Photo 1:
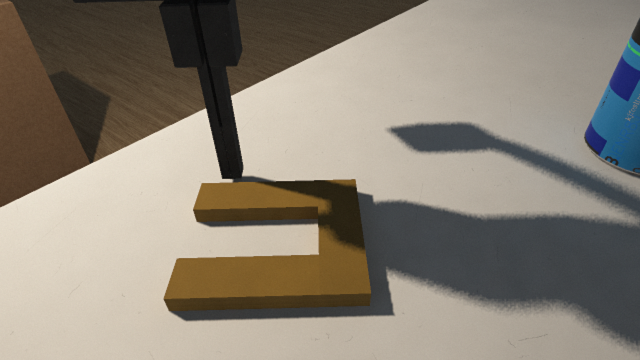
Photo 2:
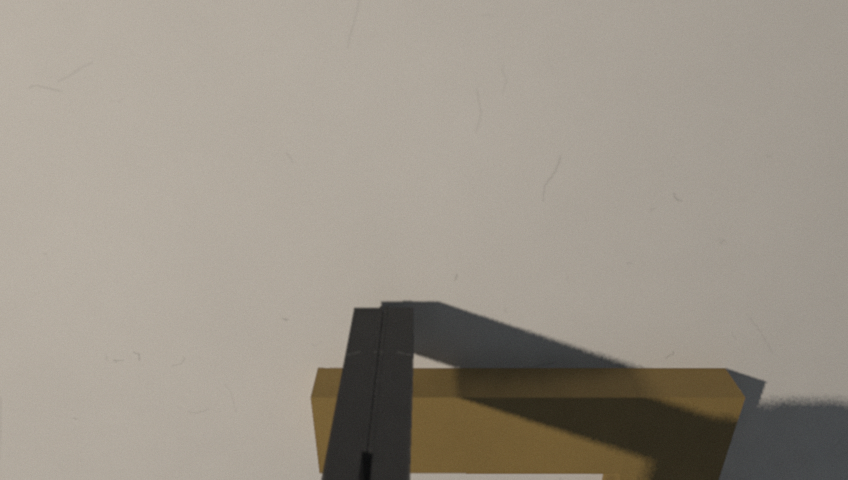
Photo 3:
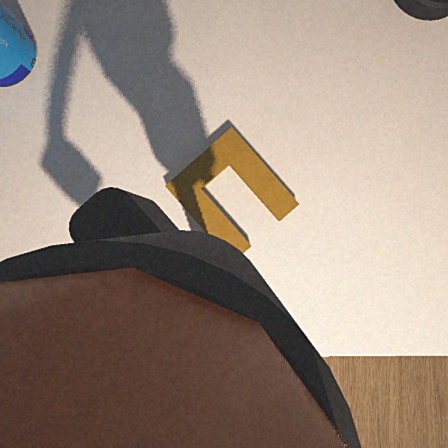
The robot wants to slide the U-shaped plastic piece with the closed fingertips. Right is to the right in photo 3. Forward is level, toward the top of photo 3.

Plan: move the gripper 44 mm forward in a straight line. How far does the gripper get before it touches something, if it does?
About 16 mm
